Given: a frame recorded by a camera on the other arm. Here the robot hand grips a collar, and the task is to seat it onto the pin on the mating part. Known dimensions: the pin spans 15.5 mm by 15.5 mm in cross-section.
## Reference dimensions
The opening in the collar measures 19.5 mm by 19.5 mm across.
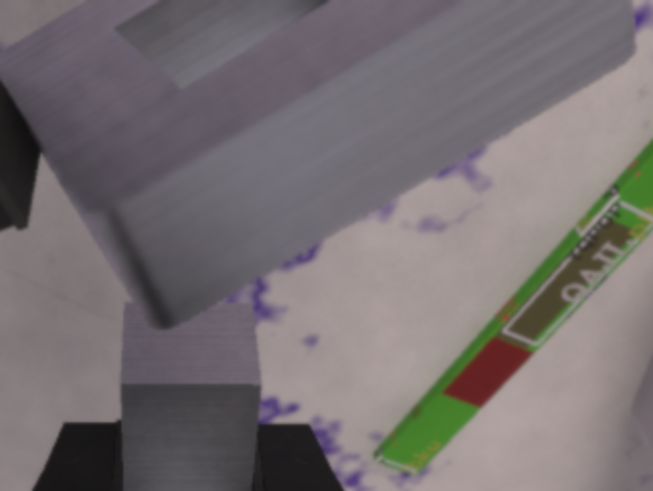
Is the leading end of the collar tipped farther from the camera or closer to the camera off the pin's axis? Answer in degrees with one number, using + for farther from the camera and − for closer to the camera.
4

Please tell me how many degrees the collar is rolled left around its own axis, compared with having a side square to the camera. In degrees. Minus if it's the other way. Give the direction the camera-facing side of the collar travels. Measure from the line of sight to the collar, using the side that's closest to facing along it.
-16

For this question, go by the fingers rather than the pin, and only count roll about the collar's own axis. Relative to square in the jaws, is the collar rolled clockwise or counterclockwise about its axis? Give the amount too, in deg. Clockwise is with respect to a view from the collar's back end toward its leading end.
Counterclockwise, 19 degrees

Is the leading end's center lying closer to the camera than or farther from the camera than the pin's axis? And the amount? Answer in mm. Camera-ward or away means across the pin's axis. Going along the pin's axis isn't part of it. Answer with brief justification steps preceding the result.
Leading end at (287, 113), pin at (189, 341)
Gap along the axis ≈ 29.0 mm
Pushed straight on, it lands at (262, 367)
Its miss has a component of 22.1 px closer to the camera
Scale that way ≈ 5.38 px/mm
Offset = 22.1 / 5.38 = 4.1 mm
Final answer: Closer, 4.1 mm

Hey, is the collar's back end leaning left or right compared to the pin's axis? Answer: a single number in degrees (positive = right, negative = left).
-24

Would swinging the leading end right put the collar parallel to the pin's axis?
No

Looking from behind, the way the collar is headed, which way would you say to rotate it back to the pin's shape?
Clockwise.

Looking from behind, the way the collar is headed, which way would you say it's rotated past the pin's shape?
Counterclockwise.

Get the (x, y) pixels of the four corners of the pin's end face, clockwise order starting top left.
(124, 302), (252, 303), (261, 384), (120, 383)

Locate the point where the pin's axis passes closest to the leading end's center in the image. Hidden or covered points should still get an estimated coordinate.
(197, 90)
